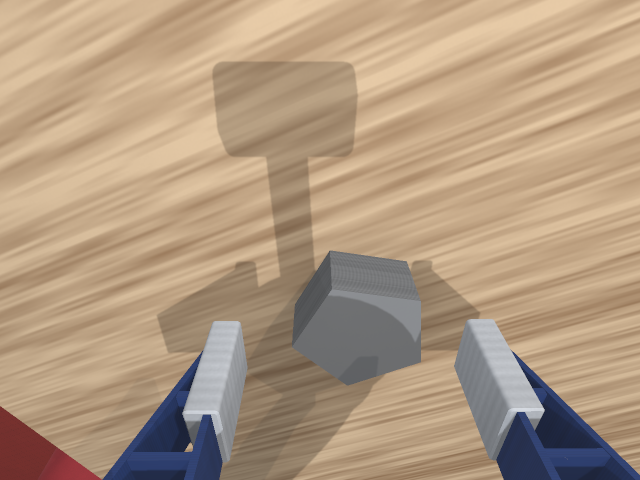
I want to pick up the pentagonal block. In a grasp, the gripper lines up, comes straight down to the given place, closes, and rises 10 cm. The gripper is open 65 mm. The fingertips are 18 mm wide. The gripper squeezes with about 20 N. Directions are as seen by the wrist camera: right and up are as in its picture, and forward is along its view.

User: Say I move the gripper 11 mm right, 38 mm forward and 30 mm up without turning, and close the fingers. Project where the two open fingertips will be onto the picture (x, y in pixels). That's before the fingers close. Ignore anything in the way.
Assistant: (289, 244) and (450, 243)

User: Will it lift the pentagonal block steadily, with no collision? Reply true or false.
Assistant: false

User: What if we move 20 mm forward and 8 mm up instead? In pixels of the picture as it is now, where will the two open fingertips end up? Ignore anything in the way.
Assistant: (255, 307) and (438, 306)

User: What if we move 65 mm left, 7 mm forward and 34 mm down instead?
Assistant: (45, 446) and (248, 444)

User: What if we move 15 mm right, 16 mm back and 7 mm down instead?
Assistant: (291, 390) and (539, 388)

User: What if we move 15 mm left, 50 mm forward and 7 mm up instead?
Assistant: (233, 296) and (383, 295)
